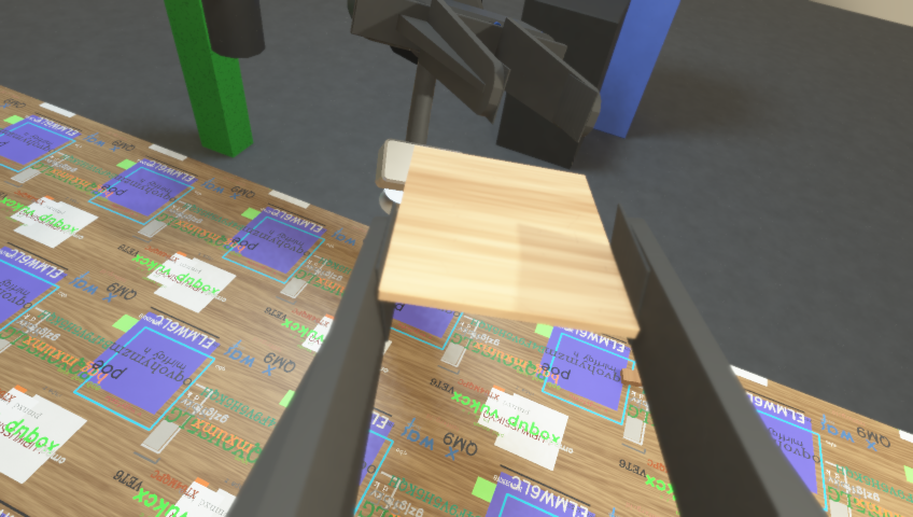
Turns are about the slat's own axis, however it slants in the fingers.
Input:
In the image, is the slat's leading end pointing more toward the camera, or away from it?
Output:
away

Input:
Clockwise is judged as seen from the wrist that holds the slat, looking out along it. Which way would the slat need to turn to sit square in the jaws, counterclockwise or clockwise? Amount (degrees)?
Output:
counterclockwise, 11°

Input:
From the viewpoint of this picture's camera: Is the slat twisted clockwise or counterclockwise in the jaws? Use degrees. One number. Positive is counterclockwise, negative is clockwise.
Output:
-11
